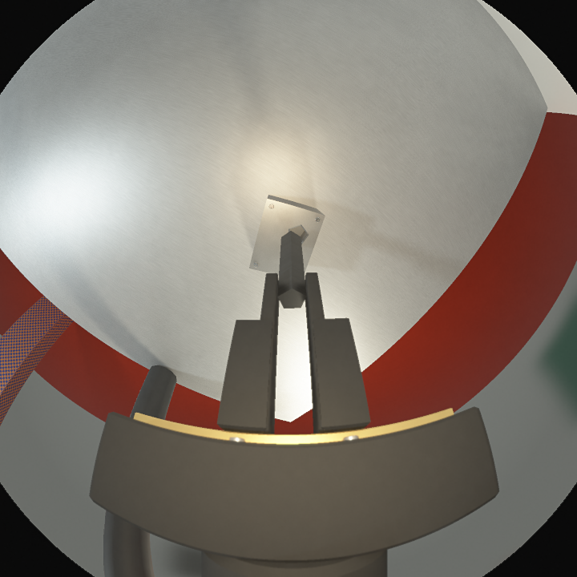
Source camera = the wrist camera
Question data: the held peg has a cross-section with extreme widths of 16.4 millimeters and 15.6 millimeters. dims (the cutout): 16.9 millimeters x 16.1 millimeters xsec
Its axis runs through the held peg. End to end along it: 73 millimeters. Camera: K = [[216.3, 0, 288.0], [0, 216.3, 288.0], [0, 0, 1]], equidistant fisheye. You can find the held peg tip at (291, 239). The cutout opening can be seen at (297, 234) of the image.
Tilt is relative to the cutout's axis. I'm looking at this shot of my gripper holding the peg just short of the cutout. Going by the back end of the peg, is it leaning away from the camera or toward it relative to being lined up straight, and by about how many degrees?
Away from the camera, 10°

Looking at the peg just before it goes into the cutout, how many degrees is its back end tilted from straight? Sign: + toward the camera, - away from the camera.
-10°

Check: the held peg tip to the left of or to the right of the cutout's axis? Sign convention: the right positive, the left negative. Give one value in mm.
-7

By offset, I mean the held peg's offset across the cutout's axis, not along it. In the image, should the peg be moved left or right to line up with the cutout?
Right

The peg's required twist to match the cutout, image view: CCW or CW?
CW

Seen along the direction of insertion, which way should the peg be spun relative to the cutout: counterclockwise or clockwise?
It should be spun clockwise.

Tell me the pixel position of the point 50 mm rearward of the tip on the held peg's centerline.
(291, 275)

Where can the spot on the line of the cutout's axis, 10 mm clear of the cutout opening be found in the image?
(299, 238)

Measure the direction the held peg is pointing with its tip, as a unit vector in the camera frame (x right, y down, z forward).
[0.00, -0.65, 0.76]

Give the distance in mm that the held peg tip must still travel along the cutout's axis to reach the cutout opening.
Unclear from this far: about 0 to 20 mm. A closer look would settle it.

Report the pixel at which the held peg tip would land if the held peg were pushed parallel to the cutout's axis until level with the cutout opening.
(290, 236)
